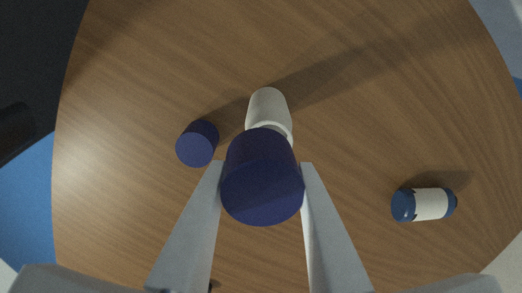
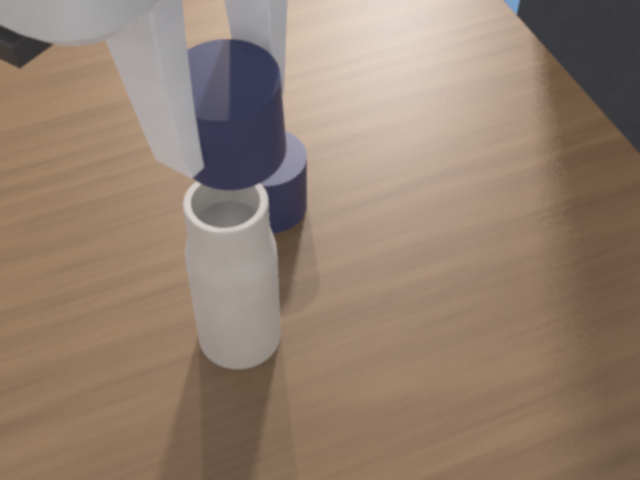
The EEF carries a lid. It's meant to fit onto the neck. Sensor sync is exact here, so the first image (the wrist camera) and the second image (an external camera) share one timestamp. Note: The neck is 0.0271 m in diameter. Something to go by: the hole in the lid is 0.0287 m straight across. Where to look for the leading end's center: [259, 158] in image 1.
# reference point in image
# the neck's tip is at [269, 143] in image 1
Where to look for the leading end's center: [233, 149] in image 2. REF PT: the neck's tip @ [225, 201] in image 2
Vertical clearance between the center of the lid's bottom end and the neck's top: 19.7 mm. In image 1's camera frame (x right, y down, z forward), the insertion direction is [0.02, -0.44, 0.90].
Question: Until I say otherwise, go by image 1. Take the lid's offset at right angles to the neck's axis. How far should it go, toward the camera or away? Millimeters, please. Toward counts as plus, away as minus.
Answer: -1.1 mm

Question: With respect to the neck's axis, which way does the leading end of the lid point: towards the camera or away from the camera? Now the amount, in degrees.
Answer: 0°

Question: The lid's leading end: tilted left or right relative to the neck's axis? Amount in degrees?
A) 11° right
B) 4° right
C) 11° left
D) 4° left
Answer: D
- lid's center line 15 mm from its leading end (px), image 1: [261, 175]
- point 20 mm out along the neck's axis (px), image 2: [220, 157]
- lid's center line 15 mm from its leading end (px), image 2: [228, 115]
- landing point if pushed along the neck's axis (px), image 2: [237, 193]
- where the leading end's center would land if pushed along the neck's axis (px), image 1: [260, 141]

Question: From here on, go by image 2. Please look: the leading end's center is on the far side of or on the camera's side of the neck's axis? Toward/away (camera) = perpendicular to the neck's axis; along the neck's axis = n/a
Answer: far side

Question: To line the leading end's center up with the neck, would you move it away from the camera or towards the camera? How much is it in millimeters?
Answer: 2.9 mm towards
